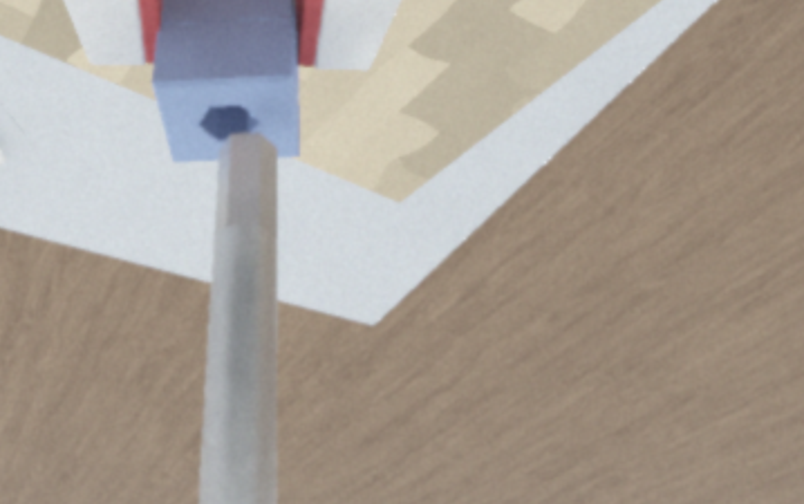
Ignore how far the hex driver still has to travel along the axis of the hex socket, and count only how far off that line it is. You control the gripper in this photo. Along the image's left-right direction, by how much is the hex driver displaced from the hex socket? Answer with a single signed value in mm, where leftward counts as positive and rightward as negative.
-2 mm

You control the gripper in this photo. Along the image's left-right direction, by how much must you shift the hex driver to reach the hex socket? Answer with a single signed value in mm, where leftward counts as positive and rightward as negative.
+2 mm

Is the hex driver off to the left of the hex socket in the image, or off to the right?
It's off to the right.
